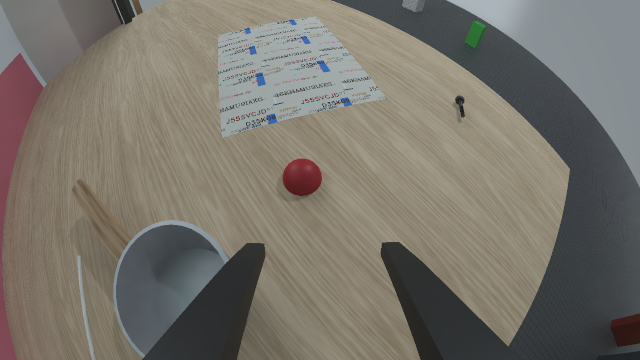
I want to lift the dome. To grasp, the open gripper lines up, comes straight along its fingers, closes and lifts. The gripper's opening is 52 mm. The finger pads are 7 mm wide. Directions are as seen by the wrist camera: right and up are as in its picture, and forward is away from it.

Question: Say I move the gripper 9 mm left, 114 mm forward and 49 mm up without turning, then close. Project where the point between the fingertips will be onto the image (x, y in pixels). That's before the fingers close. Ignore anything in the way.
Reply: [312, 159]

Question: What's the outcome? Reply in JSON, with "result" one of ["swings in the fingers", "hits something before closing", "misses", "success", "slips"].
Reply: {"result": "slips"}

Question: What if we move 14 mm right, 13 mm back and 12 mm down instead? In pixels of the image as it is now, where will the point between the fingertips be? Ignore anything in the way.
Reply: [359, 284]

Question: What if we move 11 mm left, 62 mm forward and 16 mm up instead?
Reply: [305, 201]
